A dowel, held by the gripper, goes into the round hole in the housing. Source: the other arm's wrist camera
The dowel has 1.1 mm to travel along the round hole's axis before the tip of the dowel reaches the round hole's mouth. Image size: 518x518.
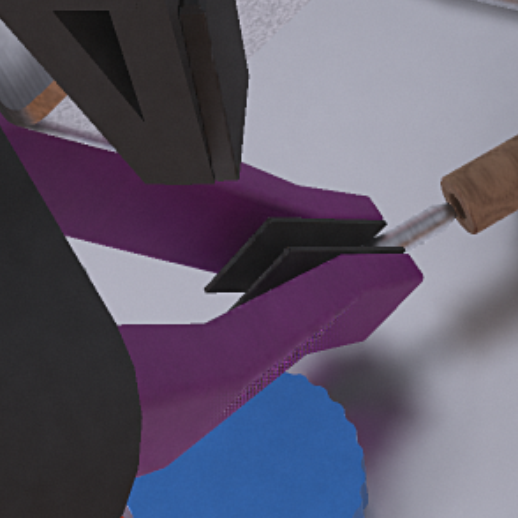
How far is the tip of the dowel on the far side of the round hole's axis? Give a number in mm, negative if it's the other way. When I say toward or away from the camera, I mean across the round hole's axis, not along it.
0
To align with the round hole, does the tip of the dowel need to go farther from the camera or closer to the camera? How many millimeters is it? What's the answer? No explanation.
0 mm
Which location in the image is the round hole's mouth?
(457, 206)
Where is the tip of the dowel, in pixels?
(452, 209)
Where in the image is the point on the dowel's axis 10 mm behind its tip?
(404, 237)
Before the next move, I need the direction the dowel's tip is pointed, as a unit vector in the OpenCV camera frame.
[0.84, -0.47, 0.28]
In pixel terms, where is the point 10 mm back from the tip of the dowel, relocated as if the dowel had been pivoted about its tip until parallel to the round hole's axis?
(404, 237)
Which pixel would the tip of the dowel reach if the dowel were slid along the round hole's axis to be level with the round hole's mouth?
(457, 207)
